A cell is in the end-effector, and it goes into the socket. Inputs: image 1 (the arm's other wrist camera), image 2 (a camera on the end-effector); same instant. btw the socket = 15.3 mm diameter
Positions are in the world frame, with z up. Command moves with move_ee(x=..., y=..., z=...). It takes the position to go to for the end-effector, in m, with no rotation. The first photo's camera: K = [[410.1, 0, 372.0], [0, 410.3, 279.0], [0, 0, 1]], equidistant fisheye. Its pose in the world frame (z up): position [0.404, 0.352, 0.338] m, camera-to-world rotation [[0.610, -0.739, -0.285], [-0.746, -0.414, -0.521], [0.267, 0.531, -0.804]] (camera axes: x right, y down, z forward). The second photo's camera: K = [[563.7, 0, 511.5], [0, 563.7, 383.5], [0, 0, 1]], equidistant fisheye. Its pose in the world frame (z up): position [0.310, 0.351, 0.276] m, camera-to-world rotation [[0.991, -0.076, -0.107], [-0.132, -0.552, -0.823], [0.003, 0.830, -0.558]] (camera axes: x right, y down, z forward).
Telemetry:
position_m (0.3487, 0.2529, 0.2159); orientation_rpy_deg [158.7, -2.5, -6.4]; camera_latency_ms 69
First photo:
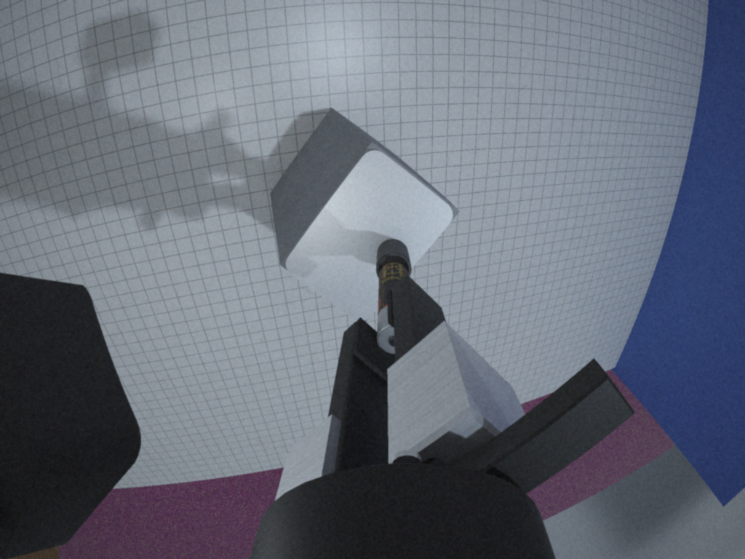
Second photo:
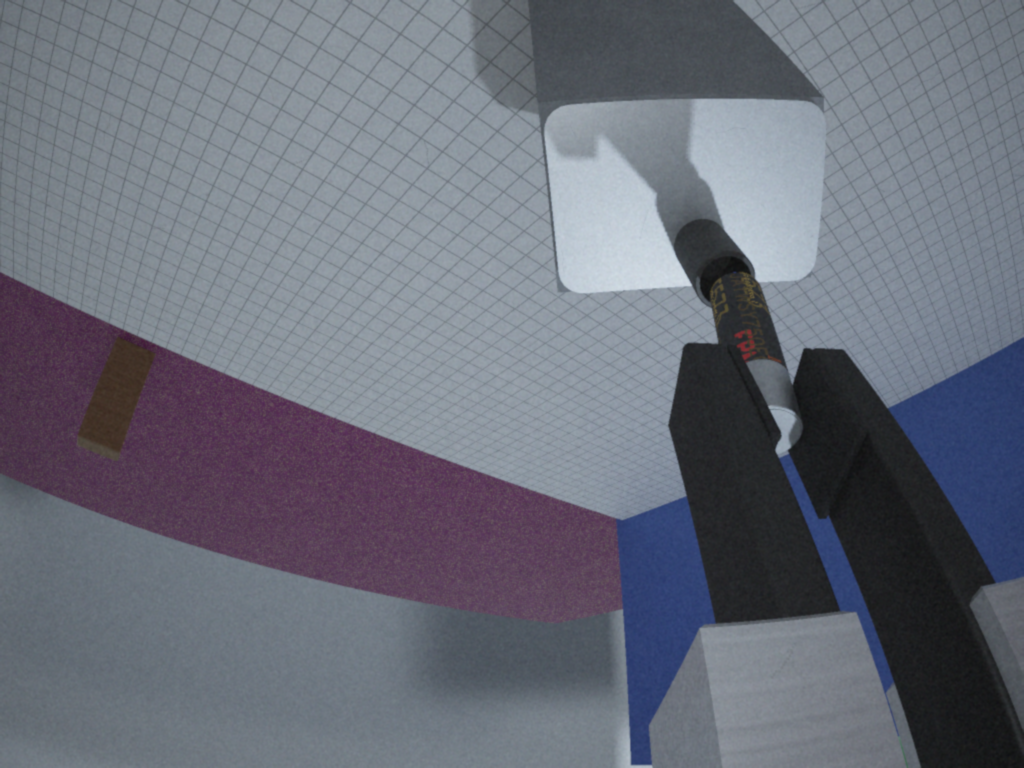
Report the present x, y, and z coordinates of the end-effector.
(0.3487, 0.2529, 0.2159)

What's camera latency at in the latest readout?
69 ms

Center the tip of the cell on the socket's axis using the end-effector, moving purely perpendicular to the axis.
move_ee(x=0.3487, y=0.2525, z=0.2161)
